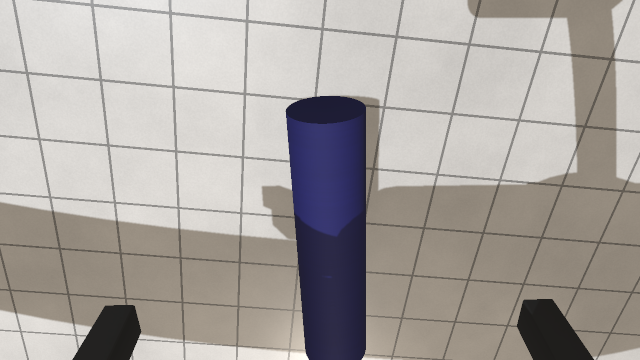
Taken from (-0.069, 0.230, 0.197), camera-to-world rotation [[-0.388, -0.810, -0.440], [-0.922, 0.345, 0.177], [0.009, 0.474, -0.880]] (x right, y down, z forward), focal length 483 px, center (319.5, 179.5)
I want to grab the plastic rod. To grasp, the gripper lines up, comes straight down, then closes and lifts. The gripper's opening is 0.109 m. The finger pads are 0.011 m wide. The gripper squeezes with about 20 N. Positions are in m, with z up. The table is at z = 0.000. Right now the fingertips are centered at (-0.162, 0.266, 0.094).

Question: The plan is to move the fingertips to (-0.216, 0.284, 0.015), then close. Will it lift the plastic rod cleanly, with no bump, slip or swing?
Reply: Yes.

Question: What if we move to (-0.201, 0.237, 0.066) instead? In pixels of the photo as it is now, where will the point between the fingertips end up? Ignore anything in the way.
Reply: (440, 309)

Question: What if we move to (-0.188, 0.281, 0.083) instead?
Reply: (316, 359)
